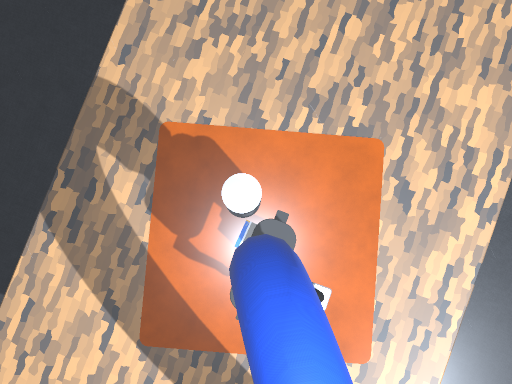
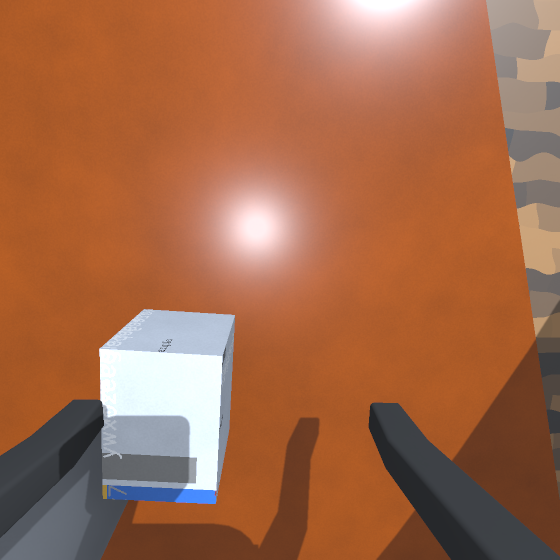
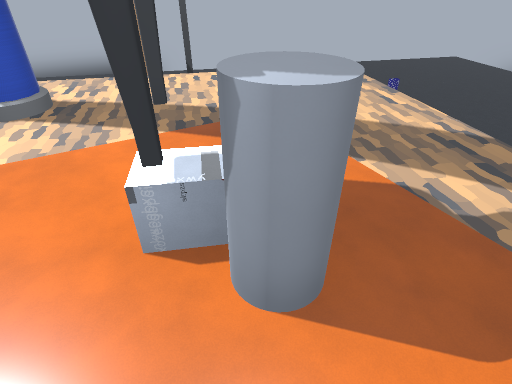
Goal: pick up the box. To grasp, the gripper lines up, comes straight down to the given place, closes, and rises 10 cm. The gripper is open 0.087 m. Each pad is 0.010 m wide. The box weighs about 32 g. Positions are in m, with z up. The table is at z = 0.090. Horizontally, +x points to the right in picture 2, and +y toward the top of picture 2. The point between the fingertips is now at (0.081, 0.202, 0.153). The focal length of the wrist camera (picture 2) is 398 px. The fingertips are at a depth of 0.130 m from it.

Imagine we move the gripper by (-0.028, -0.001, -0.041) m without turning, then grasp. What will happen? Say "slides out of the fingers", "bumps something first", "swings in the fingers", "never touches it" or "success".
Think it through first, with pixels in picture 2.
Open fingertips: (78, 365) and (282, 368)
Their height above the table: 0.021 m
Way in: clear.
The fingers overlap it by 0.028 m from their tips.
Width at the pads: 0.042 m
Once gripped, the pads press on it head-on.
Weight: about 32 g
Center of mass: (176, 396), 0.012 m horizontally from the middle of where it's gripped
The pads can hold that.
Answer: success
